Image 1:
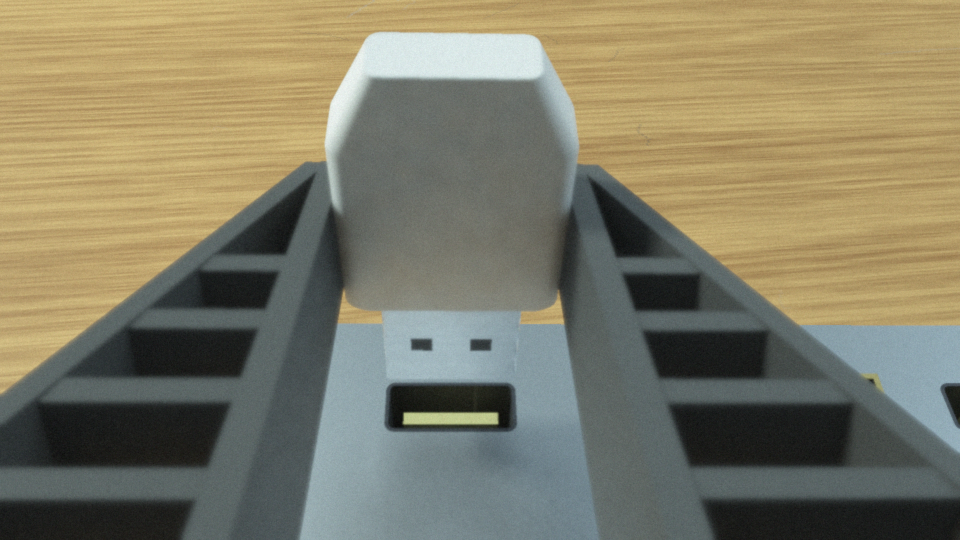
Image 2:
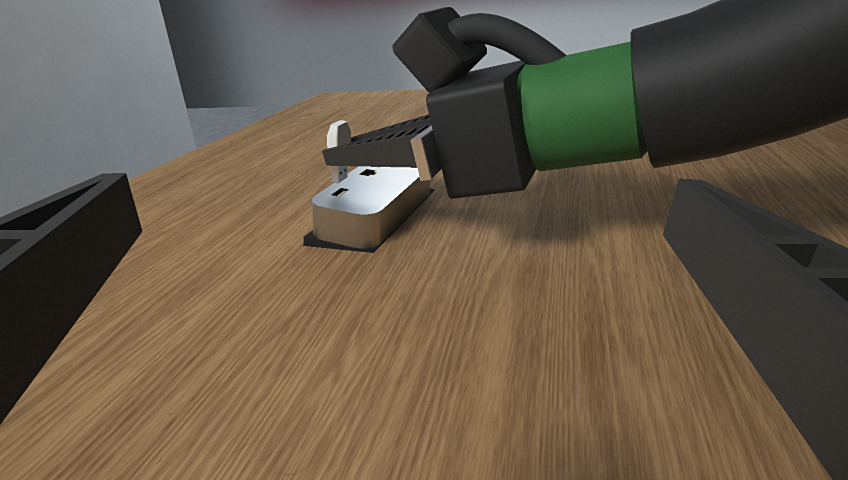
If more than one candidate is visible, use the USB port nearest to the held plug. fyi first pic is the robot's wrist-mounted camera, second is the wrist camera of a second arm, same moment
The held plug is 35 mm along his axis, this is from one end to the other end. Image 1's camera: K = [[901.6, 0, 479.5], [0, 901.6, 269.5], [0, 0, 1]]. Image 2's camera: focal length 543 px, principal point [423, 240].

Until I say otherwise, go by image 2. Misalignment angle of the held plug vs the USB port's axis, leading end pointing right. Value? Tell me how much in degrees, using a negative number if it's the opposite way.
-0.3

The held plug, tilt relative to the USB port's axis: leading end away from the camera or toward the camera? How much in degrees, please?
away, 0.1 degrees

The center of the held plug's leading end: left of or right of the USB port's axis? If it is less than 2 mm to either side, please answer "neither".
neither

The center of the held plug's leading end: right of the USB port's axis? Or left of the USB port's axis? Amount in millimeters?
0 mm
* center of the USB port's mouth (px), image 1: [450, 406]
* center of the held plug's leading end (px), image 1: [451, 360]
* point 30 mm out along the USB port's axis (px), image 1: [451, 195]
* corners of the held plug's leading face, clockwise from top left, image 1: [389, 341], [512, 342], [514, 380], [387, 380]
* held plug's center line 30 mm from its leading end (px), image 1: [452, 114]
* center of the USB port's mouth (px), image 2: [340, 192]
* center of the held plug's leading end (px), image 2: [339, 179]
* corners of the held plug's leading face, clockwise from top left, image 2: [331, 182], [341, 176], [347, 177], [338, 183]
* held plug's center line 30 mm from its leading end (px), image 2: [339, 131]
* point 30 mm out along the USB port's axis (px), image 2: [339, 144]
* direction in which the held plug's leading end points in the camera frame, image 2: [-0.06, 0.89, 0.46]
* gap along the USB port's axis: 8 mm
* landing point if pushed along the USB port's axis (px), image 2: [340, 192]
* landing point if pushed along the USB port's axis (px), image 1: [451, 406]
